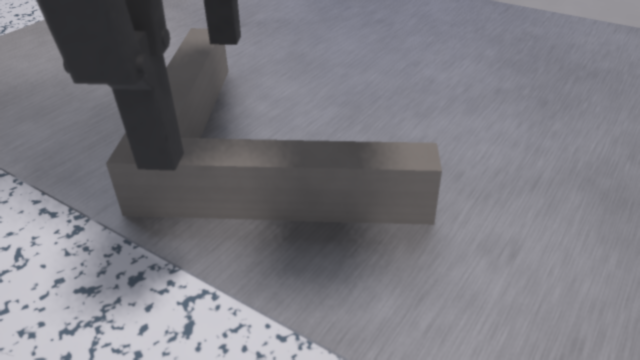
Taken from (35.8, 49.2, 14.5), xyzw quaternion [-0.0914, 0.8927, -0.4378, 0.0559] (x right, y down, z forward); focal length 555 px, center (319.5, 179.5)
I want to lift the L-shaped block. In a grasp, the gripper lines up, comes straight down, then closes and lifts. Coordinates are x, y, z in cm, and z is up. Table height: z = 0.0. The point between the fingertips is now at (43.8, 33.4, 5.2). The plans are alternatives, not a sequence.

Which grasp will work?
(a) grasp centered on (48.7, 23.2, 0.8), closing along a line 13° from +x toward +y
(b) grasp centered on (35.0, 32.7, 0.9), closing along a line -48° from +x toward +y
(a)

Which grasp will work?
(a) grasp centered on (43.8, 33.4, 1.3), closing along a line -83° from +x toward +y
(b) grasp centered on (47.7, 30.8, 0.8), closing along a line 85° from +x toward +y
(a)

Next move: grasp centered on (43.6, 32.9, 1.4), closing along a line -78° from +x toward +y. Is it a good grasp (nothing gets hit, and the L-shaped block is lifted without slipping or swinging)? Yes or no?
Yes

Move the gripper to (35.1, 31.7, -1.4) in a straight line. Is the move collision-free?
No.

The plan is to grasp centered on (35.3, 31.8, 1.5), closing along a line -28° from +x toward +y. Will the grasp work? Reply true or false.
false

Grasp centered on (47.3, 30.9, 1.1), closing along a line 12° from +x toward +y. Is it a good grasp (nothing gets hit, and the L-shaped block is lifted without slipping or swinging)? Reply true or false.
true

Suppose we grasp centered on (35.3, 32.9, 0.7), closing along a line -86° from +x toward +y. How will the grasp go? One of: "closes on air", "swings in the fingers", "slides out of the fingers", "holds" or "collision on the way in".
holds

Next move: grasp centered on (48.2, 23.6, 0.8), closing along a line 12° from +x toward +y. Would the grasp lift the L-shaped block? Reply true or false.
true
